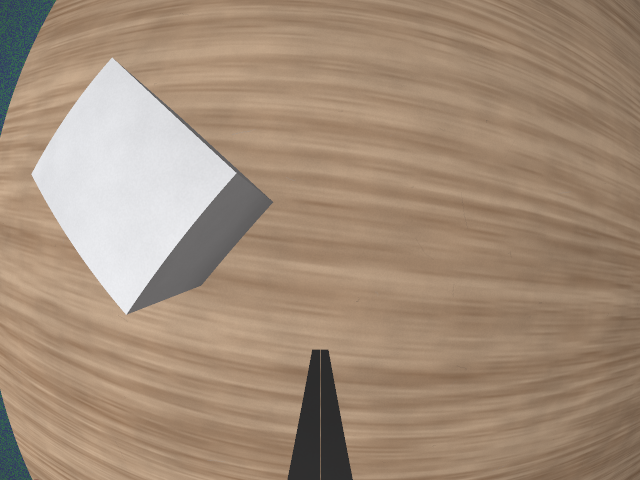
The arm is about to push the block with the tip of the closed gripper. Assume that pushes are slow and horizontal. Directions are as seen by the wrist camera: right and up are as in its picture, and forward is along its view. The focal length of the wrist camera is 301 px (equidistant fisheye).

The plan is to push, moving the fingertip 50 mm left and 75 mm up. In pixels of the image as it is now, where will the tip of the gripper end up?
[210, 192]

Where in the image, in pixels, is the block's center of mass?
[155, 186]

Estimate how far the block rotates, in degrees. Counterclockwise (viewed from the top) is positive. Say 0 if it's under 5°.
15
